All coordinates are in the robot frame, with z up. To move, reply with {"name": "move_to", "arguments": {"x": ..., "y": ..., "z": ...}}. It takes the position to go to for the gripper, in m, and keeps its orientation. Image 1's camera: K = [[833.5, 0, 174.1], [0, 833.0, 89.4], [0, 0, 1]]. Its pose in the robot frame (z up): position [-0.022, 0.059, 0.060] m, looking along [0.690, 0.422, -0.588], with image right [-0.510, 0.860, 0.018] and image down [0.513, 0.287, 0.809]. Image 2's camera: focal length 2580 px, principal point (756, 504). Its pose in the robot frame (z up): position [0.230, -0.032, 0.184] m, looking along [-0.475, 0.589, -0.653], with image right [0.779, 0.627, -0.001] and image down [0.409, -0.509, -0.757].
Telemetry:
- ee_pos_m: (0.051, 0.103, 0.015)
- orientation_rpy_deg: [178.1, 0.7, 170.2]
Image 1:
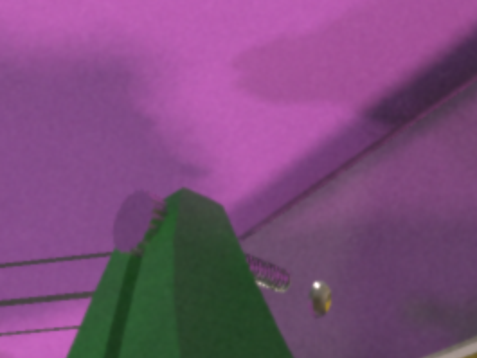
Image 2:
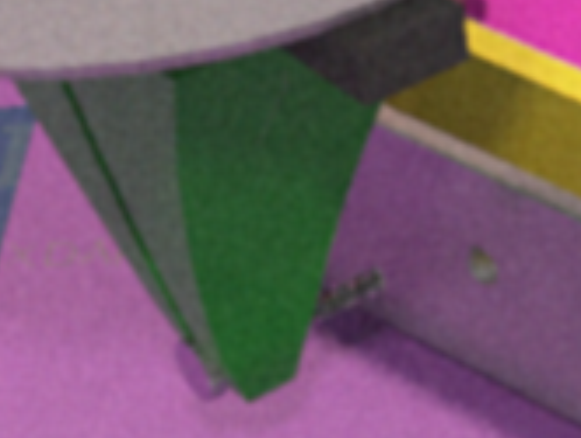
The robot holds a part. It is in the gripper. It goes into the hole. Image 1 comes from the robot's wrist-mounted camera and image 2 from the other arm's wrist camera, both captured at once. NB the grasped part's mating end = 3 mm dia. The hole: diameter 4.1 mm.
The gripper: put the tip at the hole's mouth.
{"name": "move_to", "arguments": {"x": 0.057, "y": 0.113, "z": 0.013}}
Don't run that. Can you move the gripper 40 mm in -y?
{"name": "move_to", "arguments": {"x": 0.051, "y": 0.063, "z": 0.015}}
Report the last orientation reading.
[178.1, 0.7, 170.2]
